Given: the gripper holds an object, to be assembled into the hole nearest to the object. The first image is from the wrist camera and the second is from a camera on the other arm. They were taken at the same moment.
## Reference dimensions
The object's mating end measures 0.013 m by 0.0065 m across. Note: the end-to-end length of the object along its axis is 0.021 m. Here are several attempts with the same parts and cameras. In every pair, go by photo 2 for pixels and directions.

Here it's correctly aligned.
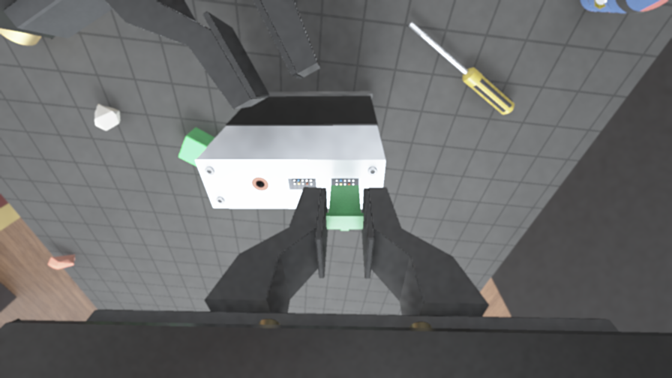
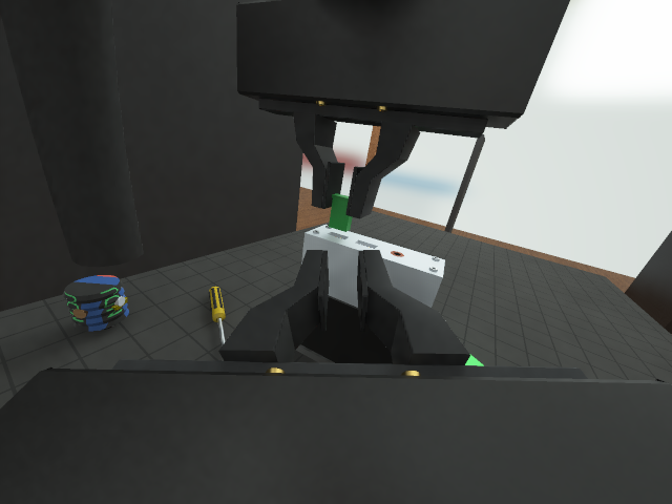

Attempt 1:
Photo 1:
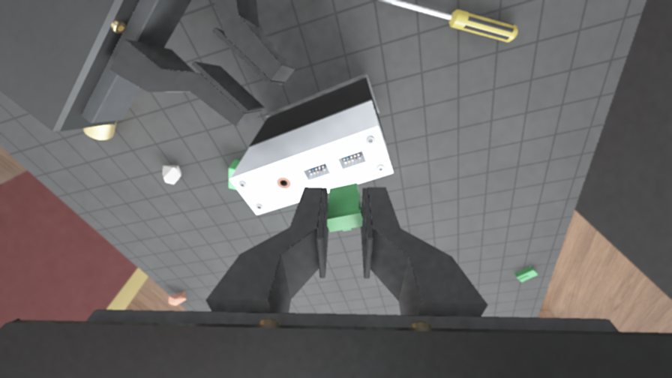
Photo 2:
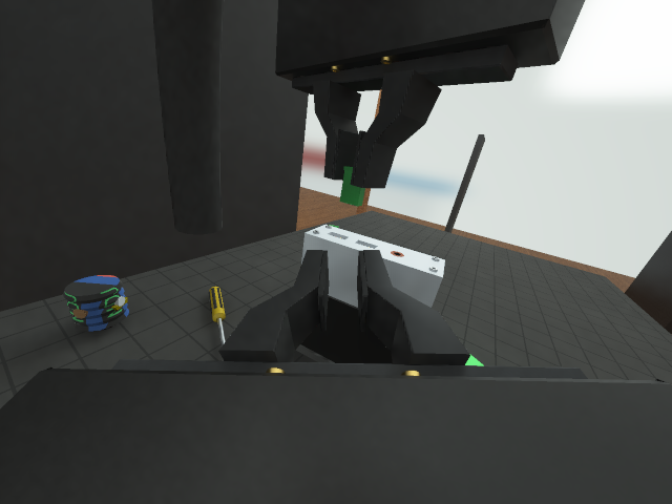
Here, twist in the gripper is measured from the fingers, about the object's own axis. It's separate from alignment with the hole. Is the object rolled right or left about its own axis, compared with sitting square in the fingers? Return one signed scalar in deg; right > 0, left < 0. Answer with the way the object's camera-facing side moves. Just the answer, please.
15

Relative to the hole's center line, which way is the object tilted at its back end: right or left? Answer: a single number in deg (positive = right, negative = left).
0
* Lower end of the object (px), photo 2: [350, 203]
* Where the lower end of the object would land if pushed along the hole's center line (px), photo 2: [344, 236]
